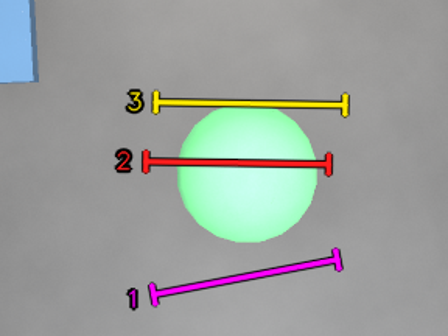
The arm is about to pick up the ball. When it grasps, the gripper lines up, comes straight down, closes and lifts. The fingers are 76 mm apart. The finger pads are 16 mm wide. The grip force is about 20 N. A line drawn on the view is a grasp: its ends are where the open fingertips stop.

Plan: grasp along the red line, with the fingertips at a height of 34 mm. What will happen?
It's held firmly, and lifts cleanly.
